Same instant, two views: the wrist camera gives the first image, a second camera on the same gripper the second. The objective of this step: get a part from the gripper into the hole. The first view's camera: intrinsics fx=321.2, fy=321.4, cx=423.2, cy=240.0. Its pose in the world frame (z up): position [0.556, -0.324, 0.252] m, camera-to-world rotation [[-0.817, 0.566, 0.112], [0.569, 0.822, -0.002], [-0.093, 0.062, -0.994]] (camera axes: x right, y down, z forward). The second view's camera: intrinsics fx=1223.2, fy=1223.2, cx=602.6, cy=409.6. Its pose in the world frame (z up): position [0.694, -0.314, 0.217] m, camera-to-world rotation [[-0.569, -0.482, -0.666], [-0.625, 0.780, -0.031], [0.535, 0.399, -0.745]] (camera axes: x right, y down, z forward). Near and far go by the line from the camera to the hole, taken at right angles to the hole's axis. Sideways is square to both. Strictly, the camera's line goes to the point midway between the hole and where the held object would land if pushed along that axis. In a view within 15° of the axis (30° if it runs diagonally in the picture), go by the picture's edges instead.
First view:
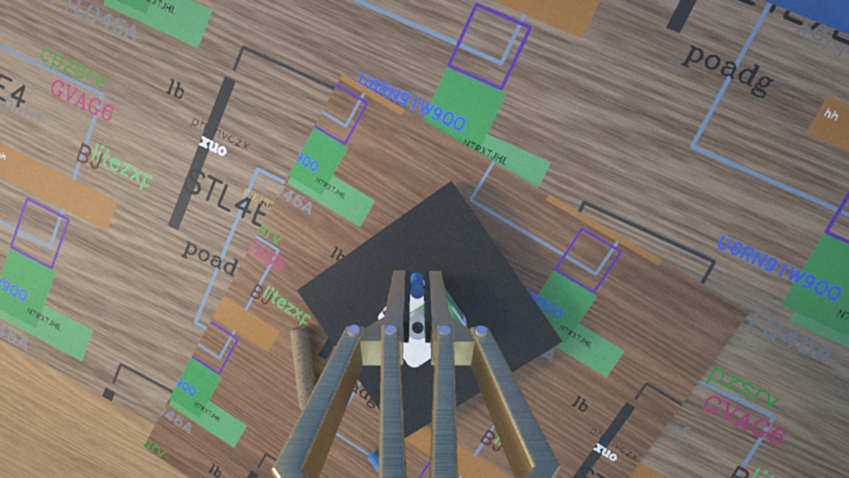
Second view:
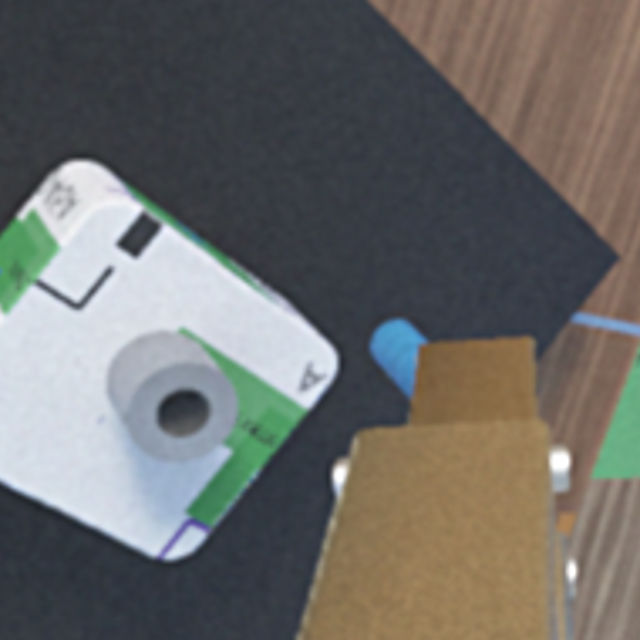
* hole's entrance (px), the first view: (417, 327)
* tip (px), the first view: (416, 278)
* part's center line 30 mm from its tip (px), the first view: (417, 289)
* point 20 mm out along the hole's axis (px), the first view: (413, 339)
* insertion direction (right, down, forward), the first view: [0.09, -0.06, 0.99]
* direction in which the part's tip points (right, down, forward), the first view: [-0.03, -0.07, 1.00]
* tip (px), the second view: (393, 342)
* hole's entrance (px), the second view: (183, 413)
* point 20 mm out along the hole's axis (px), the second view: (226, 475)
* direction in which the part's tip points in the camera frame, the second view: [-0.54, -0.50, 0.68]
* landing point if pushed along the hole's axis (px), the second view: (386, 335)
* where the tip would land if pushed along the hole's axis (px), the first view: (417, 277)
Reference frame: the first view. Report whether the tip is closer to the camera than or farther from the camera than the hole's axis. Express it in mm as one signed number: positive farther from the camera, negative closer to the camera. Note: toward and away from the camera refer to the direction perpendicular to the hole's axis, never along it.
-29
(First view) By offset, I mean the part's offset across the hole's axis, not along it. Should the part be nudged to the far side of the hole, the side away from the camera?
Yes
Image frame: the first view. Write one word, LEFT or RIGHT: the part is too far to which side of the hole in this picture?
LEFT
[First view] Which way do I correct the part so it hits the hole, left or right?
right
